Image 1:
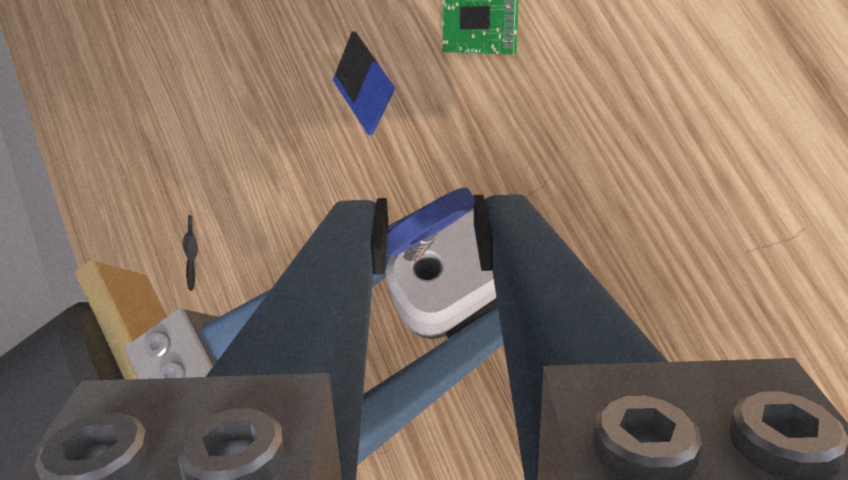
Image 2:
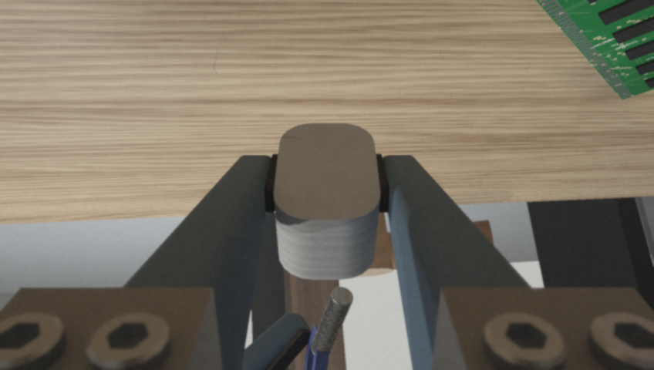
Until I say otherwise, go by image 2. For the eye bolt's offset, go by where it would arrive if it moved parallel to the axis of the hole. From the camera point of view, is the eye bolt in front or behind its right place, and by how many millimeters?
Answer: In front, 2.6 mm
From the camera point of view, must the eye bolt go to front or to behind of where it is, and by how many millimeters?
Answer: To behind, 2.6 mm
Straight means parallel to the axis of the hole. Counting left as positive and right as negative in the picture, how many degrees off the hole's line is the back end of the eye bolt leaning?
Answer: 13°
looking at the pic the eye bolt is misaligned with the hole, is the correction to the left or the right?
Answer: to the left
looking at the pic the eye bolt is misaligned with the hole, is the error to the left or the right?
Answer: to the right
